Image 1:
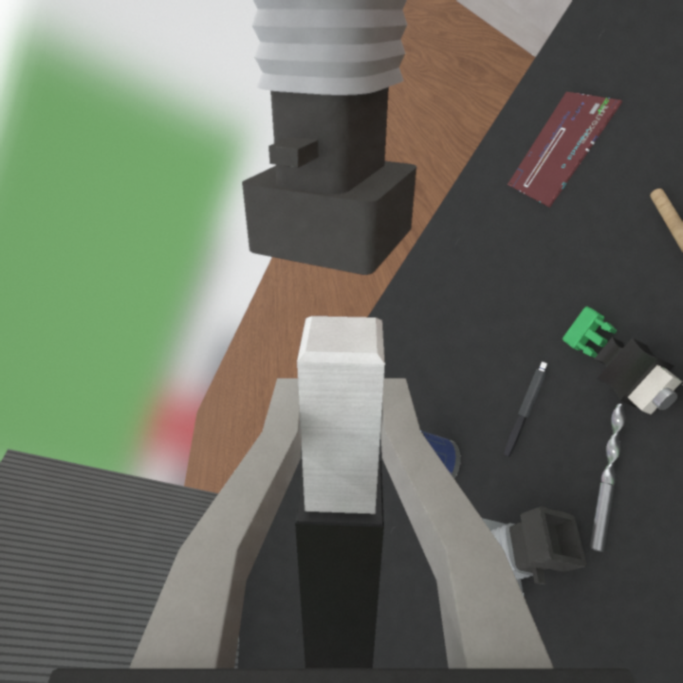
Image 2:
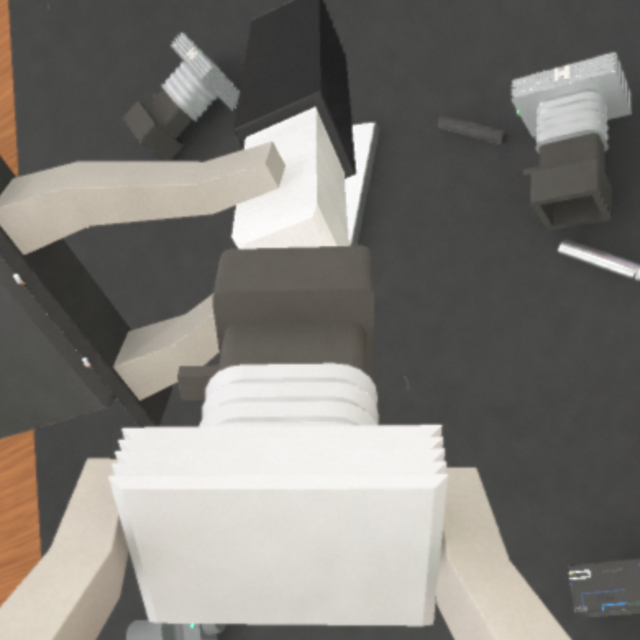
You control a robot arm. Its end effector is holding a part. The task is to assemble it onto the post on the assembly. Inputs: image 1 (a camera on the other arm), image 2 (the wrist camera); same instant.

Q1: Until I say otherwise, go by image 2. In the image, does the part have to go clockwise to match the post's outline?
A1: No.
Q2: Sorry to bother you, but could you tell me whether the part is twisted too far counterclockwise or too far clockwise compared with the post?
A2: Clockwise
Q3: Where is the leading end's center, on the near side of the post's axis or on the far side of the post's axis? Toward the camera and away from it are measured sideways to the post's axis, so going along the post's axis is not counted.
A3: near side
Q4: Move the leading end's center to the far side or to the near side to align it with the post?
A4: far side
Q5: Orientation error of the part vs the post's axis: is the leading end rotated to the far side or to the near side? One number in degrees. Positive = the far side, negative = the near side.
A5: -1
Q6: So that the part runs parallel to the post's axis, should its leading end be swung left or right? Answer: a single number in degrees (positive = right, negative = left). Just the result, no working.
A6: -1
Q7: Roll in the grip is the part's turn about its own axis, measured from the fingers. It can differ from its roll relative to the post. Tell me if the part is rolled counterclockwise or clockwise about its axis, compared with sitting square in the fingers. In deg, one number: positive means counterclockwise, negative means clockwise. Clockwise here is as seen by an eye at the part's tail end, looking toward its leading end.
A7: 4
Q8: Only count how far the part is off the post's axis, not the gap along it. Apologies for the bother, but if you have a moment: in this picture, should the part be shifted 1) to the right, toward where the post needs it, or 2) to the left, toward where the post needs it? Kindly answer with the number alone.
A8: 2
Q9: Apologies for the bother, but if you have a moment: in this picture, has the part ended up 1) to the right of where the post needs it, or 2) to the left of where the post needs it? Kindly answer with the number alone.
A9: 1
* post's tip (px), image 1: [342, 333]
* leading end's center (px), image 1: [334, 239]
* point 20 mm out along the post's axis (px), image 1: [343, 267]
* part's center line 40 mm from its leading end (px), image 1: [333, 60]
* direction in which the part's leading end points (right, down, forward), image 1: [-0.01, 0.83, 0.56]
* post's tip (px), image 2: [292, 261]
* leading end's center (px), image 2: [298, 309]
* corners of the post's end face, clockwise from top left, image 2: [242, 244], [312, 216], [341, 277], [274, 302]
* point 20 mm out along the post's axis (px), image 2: [291, 306]
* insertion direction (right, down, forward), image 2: [0.03, -0.66, 0.75]
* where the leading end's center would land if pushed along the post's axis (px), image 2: [299, 249]
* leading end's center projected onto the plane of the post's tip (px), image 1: [334, 327]
